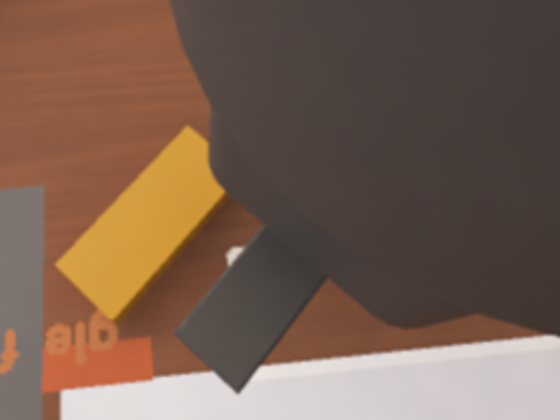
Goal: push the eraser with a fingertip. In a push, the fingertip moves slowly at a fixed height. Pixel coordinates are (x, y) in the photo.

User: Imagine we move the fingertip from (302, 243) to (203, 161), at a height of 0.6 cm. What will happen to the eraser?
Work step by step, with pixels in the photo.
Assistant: In the photo, it goes mostly left.
The center of mass is at (153, 221).
The push's line passes above the center of mass.
Pushing left, above the center of mass, turns it counterclockwise.
Answer: It slides, and turns counterclockwise by about 25° (seen from above).
